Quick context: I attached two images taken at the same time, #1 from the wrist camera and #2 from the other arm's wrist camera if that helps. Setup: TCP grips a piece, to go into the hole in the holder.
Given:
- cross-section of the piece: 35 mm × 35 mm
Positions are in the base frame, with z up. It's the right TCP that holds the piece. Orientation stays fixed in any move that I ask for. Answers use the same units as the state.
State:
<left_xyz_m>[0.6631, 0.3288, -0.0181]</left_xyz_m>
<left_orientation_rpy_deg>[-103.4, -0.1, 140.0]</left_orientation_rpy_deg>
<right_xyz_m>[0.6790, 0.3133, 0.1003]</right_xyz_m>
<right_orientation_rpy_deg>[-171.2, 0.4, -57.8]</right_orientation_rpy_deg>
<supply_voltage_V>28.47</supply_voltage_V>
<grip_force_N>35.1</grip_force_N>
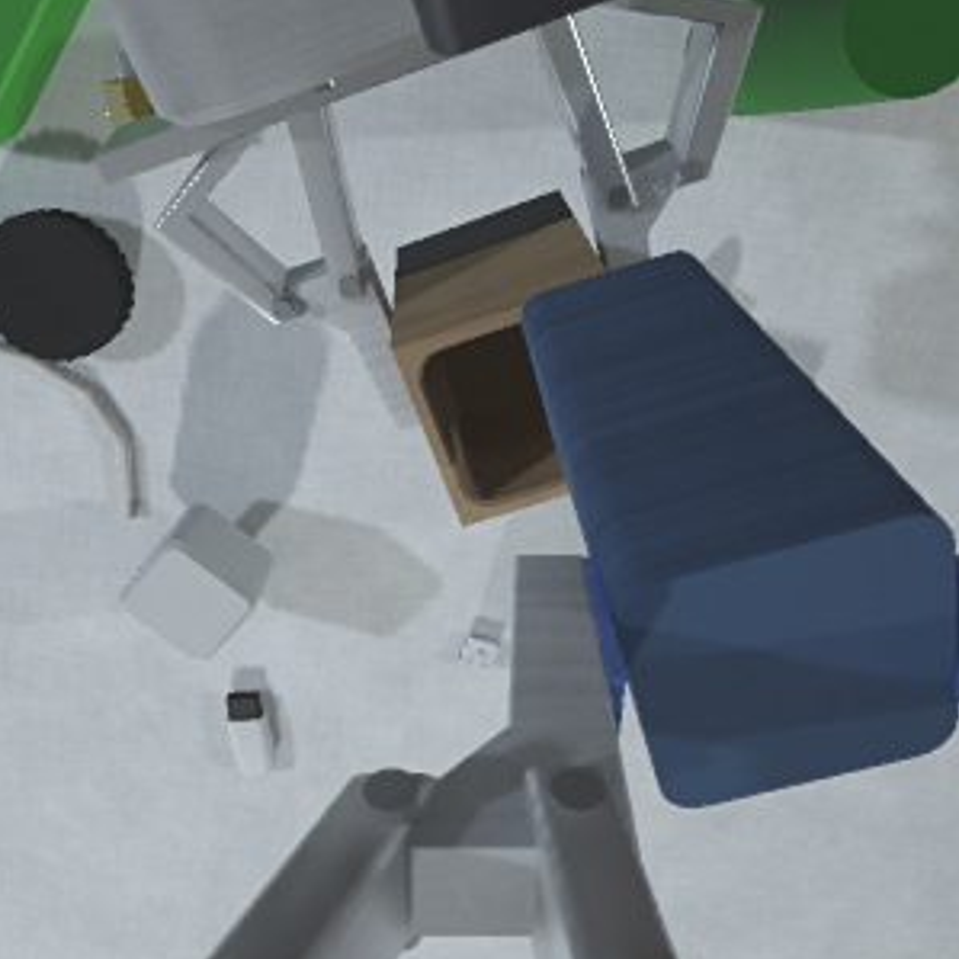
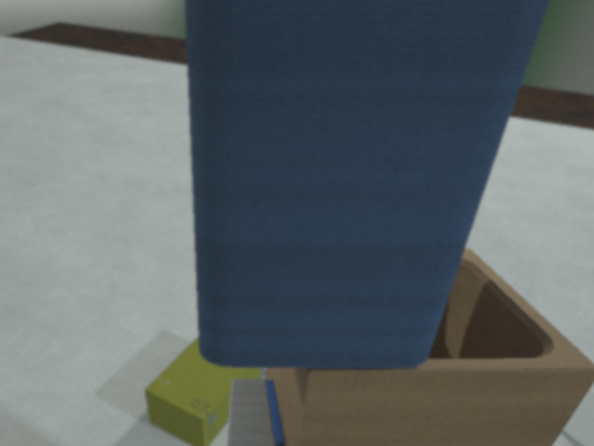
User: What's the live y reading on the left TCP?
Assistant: 0.3288 m
